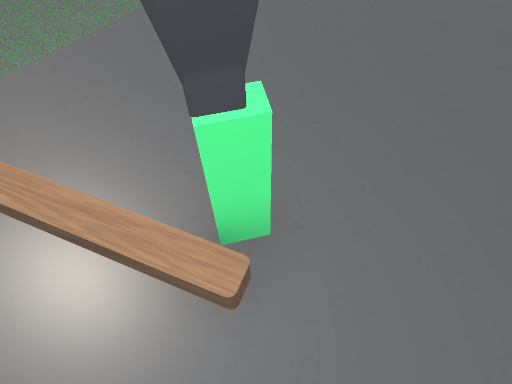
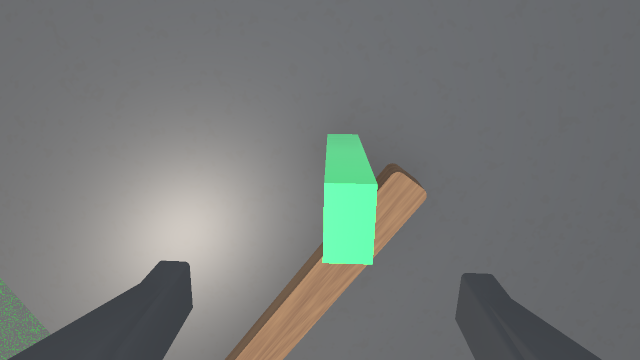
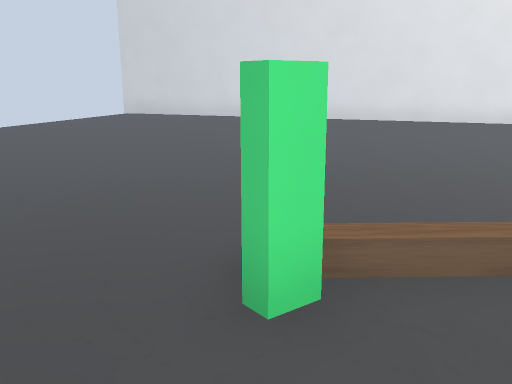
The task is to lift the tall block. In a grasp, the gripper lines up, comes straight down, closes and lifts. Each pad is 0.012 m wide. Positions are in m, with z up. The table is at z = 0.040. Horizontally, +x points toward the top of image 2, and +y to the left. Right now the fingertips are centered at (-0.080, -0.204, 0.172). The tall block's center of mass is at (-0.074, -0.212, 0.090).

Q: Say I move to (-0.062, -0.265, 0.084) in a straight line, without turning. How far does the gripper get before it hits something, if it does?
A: About 0.062 m
